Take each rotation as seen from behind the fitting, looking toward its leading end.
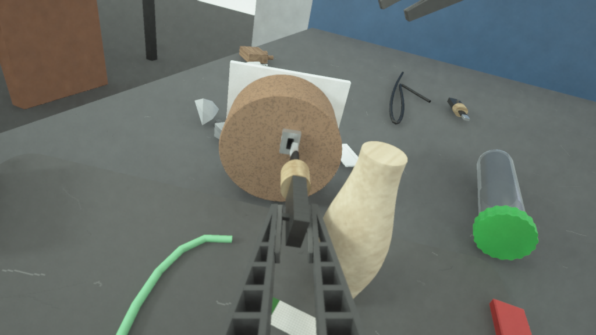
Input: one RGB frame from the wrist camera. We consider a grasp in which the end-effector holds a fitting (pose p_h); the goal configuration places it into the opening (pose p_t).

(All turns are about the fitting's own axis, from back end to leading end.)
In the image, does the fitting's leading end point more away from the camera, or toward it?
Away

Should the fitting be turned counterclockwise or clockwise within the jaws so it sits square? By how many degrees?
Counterclockwise, 14°

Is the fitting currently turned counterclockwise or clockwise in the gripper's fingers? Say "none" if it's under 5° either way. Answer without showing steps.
Clockwise
